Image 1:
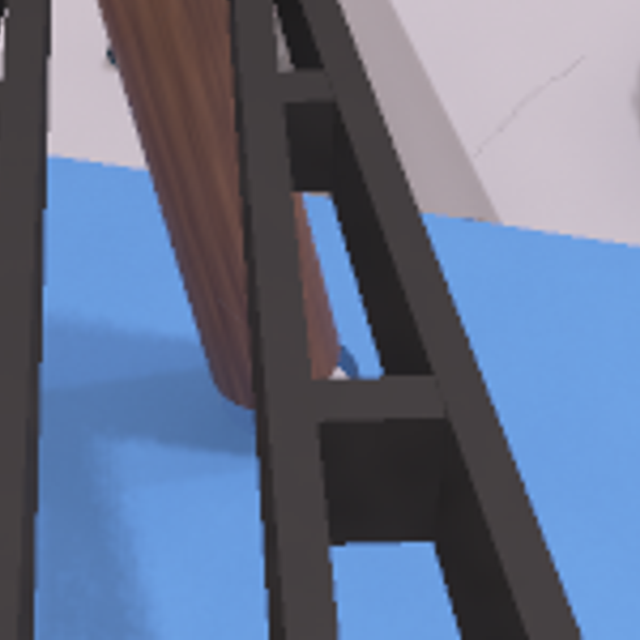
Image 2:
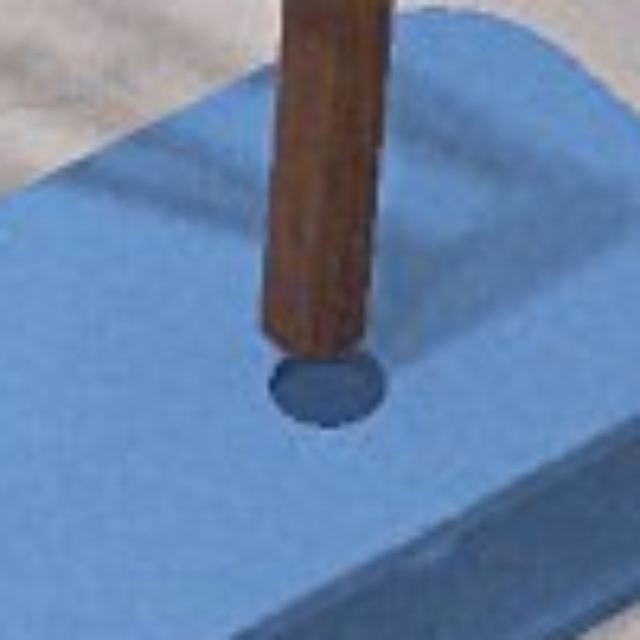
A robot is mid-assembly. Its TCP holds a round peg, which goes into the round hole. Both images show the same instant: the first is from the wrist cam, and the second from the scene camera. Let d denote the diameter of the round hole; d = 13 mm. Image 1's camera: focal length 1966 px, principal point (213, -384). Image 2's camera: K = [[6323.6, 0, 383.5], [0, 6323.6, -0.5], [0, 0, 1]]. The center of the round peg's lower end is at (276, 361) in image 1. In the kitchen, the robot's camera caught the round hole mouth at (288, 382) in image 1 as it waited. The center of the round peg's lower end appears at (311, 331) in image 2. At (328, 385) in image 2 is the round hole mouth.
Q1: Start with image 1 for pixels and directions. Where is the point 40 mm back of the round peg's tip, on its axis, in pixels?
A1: (178, 13)
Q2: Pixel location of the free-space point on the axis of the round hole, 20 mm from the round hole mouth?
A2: (276, 217)
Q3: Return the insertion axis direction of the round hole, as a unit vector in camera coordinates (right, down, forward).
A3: [0.07, 0.89, 0.46]
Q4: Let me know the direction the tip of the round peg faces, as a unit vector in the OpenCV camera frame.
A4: [0.21, 0.86, 0.47]
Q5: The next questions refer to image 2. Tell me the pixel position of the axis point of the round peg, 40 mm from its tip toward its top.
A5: (336, 31)
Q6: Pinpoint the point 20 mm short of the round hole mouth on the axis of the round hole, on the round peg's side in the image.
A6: (327, 253)
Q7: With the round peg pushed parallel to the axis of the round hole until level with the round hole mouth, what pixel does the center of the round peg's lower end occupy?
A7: (312, 369)
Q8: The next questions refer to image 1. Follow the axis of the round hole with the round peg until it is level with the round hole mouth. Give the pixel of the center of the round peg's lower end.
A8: (280, 408)
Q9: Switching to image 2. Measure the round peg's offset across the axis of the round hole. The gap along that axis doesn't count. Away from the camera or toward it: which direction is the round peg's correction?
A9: Toward the camera.
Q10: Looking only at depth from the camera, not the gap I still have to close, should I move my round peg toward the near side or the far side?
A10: Toward the near side.
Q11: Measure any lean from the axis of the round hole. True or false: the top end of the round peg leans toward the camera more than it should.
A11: False
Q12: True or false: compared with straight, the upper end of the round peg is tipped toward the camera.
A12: False
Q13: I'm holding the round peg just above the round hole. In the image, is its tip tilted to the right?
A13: No
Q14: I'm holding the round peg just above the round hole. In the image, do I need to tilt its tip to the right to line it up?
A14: Yes
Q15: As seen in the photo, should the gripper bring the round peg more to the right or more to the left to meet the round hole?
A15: It should bring it more to the right.
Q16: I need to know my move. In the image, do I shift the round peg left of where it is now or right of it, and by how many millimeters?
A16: Right of it, 1.8 mm
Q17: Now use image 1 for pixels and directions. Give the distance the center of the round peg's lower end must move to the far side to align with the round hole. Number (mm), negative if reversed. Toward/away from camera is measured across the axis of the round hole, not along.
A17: 2.9
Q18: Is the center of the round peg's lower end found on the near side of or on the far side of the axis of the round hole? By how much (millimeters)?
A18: Near side, 2.9 mm
